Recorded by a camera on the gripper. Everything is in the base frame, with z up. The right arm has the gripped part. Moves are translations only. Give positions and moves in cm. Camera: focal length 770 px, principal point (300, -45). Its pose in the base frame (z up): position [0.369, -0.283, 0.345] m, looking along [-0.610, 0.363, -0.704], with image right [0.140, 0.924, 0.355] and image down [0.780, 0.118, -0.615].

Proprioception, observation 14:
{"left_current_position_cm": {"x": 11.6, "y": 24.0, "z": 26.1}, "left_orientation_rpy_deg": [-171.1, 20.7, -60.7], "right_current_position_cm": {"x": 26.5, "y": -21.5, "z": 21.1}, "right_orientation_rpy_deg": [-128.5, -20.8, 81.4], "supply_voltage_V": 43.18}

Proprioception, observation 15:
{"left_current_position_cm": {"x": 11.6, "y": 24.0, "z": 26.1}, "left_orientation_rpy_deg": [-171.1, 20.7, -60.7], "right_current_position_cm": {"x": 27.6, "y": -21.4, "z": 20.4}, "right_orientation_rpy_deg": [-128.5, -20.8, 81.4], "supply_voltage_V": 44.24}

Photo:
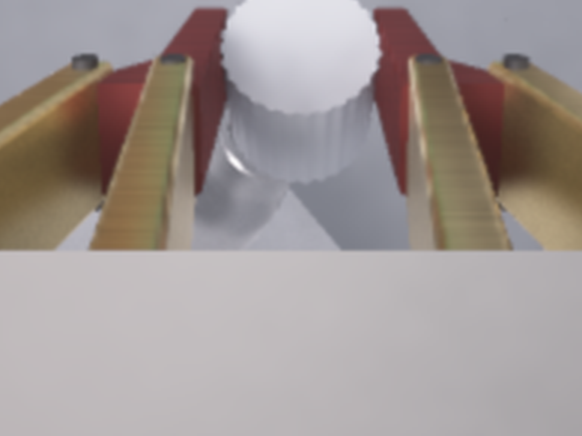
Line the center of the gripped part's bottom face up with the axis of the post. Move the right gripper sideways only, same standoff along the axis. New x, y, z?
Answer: {"x": 26.5, "y": -21.0, "z": 20.4}
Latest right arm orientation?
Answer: [-128.5, -20.8, 81.4]
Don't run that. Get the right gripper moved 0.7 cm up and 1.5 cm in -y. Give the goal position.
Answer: {"x": 27.6, "y": -22.9, "z": 21.1}
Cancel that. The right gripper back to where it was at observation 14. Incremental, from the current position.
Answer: {"x": -1.1, "y": -0.1, "z": 0.7}
